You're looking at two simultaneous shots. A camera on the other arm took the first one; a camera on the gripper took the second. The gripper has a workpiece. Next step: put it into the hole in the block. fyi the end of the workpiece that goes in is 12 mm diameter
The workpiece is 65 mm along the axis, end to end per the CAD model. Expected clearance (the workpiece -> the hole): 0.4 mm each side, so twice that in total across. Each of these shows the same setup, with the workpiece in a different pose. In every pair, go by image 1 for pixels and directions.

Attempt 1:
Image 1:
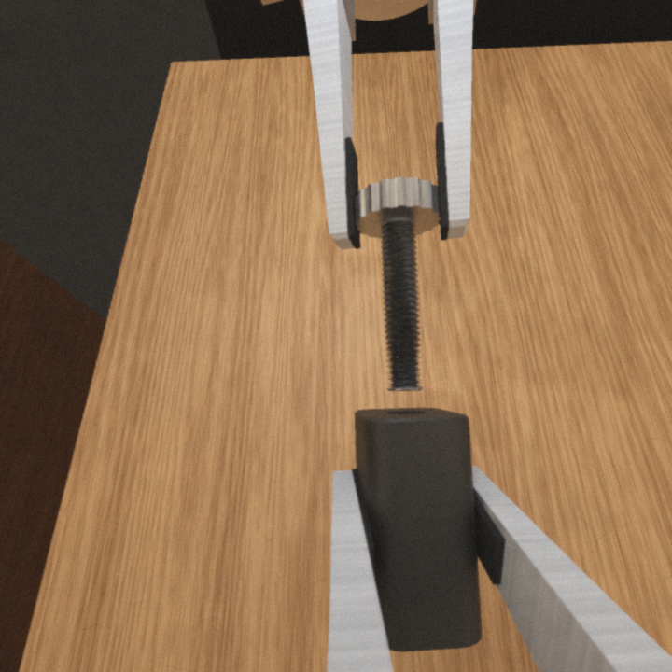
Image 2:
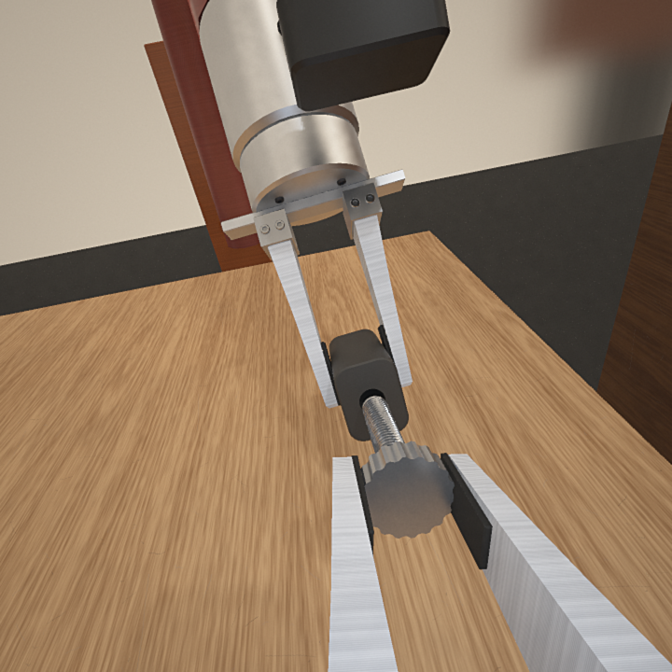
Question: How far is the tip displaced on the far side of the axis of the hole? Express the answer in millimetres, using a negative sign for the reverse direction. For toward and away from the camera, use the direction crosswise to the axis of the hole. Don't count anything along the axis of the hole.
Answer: 0.0
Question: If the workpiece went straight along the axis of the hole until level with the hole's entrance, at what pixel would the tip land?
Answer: (405, 412)
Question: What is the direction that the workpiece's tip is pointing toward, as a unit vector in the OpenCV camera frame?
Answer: [0.02, 0.99, -0.11]

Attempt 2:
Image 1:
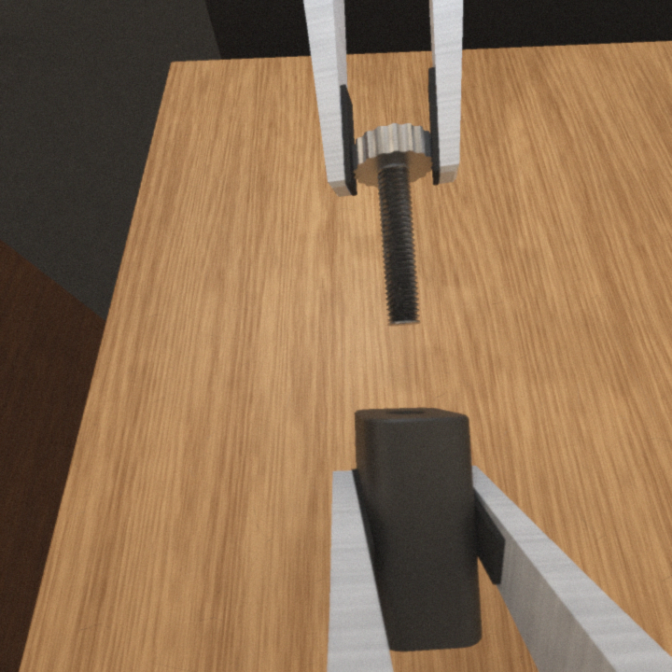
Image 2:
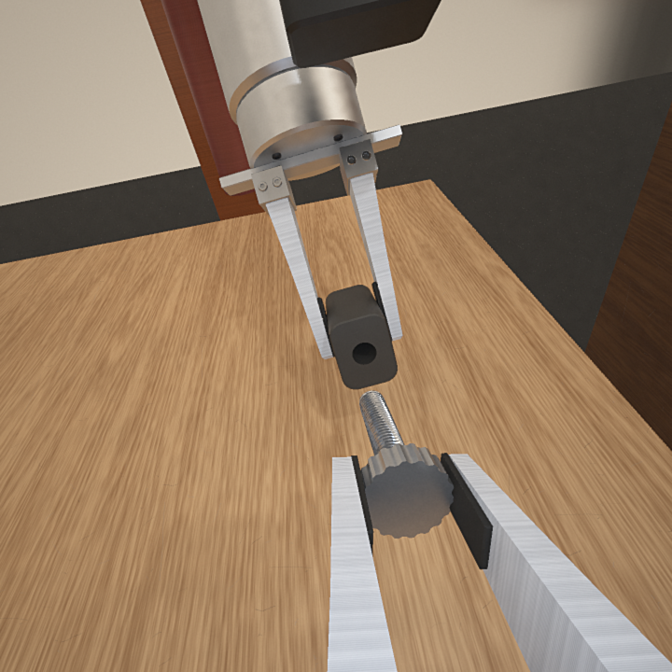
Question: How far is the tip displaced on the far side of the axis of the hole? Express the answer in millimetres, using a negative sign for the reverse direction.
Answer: 10.5
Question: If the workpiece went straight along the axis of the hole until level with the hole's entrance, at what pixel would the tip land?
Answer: (407, 409)
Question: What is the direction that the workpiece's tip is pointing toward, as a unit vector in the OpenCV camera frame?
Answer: [0.06, 1.00, -0.05]
